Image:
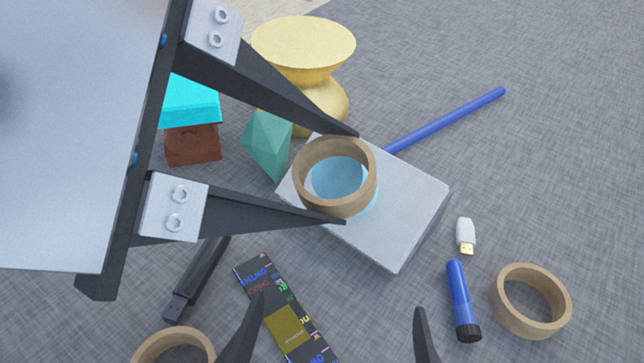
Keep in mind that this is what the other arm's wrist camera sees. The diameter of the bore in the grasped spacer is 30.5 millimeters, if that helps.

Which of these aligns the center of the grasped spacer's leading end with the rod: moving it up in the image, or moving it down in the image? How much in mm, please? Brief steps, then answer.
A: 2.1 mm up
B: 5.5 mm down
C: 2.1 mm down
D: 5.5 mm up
Leading end at (336, 183), rod at (336, 175)
Gap along the axis ≈ 5.7 mm
Pushed straight on, it lands at (340, 186)
Its miss has a component of 11.3 px down in the image
Scale that way ≈ 2.04 px/mm
Offset = 11.3 / 2.04 = 5.5 mm
So: D
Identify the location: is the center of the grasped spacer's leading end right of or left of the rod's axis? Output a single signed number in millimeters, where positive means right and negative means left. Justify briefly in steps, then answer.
Leading end at (336, 183), rod at (336, 175)
Gap along the axis ≈ 5.7 mm
Pushed straight on, it lands at (340, 186)
Its miss has a component of 3.5 px right
Scale that way ≈ 2.04 px/mm
Offset = 3.5 / 2.04 = 1.7 mm
So: +1.7
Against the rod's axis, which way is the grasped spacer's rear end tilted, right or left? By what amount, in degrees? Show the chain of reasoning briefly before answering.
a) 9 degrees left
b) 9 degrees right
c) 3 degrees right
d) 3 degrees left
Leading end at (336, 183)
10 mm back along its center line: (334, 172)
If it were straight, that would be at (330, 178)
The difference has a component of 3.4 px right
At about 2.21 px/mm, that's 3.4 / 2.21 = 1.5 mm
Its rear end leans asin(1.5 / 10) = 9° that way, so its leading end points left
So: b
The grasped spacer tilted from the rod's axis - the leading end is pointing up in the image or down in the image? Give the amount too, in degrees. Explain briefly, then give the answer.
Leading end at (336, 183)
10 mm back along its center line: (334, 172)
If it were straight, that would be at (330, 178)
The difference has a component of 5.9 px up in the image
At about 2.22 px/mm, that's 5.9 / 2.22 = 2.7 mm
Its rear end leans asin(2.7 / 10) = 16° that way, so its leading end points down in the image
So: down, 16 degrees
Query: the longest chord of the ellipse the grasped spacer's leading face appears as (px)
80 px
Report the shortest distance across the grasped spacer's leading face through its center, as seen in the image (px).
68 px
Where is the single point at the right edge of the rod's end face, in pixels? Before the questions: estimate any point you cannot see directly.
(363, 173)
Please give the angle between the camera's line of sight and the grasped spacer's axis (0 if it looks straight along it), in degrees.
31 degrees
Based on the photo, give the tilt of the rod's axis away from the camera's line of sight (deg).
22 degrees
